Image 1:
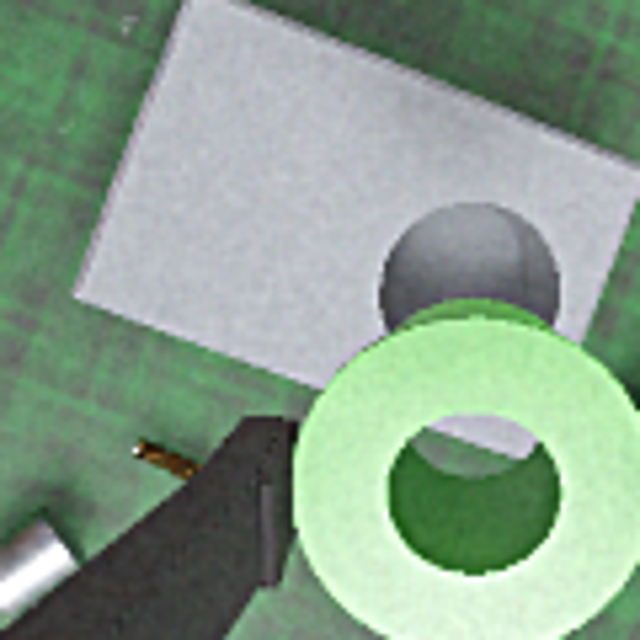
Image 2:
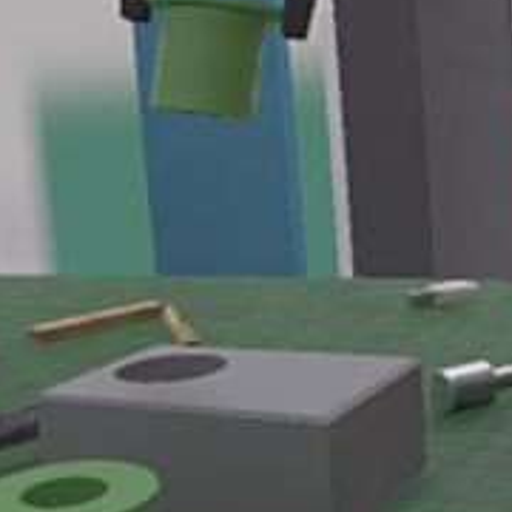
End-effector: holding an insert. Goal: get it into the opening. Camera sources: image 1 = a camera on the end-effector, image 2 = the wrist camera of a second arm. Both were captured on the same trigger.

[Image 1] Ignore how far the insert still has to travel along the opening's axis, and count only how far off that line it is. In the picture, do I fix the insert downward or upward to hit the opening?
Fix it upward in the picture.
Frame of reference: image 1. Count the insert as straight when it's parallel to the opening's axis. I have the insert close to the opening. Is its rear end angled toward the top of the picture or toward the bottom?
Bottom
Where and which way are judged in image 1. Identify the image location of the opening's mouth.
[471, 294]
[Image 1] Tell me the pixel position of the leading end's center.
[473, 408]
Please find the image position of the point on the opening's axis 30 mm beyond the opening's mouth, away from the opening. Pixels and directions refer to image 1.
[511, 318]
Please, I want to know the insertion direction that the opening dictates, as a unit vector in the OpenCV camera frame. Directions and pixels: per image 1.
[-0.21, -0.07, 0.98]
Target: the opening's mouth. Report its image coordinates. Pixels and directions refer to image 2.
[170, 367]
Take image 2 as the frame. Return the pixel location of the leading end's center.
[201, 113]
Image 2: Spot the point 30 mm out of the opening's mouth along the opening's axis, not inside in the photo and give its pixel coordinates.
[160, 262]
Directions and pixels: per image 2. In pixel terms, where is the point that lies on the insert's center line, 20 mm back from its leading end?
[211, 41]
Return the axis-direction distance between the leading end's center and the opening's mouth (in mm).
69.7
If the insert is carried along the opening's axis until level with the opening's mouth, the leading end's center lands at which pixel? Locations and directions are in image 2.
[224, 360]
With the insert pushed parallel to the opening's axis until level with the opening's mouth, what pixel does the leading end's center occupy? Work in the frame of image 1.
[390, 325]
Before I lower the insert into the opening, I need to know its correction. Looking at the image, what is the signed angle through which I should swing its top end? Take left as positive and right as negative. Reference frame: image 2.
12.8°
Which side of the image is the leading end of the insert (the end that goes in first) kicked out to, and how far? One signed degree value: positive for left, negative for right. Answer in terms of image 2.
12.8°
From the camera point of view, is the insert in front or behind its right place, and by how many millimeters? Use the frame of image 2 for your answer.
Behind, 1.9 mm
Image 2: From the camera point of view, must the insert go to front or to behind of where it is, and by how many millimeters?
To front, 1.9 mm
